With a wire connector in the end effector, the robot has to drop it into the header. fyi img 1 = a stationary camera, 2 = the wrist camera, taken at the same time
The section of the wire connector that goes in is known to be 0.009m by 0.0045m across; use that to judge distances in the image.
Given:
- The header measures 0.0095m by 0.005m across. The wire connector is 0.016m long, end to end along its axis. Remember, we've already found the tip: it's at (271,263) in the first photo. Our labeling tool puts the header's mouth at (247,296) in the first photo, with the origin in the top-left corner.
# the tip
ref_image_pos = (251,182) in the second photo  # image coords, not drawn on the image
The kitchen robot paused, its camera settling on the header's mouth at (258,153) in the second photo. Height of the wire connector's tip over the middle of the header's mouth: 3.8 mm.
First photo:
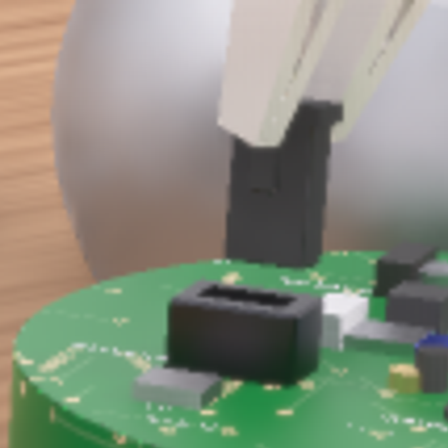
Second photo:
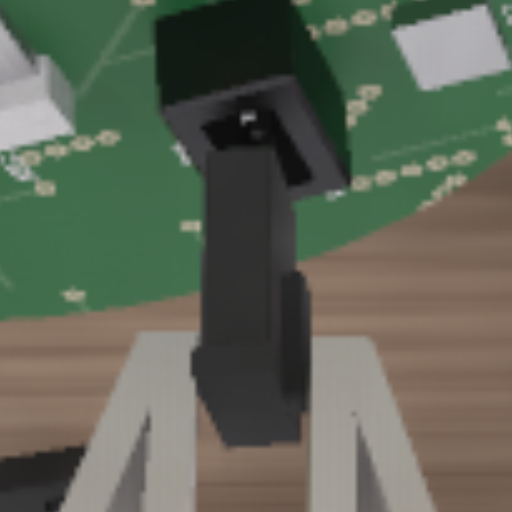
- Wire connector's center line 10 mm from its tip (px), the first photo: (279,163)
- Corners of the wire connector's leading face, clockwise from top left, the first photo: (221,260), (242,255), (322,266), (301,270)
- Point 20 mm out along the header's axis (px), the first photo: (262,100)
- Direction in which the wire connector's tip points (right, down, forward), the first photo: [-0.04, 0.95, 0.31]
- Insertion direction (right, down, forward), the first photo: [-0.02, 0.92, 0.40]
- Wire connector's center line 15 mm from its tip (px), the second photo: (248,392)
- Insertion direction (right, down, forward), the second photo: [-0.07, -0.89, 0.44]
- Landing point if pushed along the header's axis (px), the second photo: (247,134)
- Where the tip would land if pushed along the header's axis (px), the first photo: (268,299)
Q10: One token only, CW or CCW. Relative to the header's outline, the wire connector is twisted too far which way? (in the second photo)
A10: CW
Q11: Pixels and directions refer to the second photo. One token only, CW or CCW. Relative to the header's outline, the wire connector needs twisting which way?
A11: CCW
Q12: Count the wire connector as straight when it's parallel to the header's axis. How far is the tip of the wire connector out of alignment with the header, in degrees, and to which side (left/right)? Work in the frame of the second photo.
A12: 4.7 degrees, right
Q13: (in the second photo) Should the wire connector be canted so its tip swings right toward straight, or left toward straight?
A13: Left
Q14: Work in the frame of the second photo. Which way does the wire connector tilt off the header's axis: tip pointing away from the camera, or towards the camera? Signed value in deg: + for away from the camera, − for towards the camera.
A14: -3.1
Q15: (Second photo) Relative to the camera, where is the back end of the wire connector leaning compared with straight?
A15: Away from the camera
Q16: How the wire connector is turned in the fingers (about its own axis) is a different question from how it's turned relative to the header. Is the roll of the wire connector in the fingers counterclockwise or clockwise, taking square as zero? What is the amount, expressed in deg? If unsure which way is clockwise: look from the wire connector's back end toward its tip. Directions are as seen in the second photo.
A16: Counterclockwise, 11.3 degrees
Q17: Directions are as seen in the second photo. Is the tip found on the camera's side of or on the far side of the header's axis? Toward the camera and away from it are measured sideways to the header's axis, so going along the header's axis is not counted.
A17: Camera's side
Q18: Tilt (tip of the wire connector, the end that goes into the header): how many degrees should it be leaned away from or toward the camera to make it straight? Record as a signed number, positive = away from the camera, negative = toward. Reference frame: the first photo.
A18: 5.7°
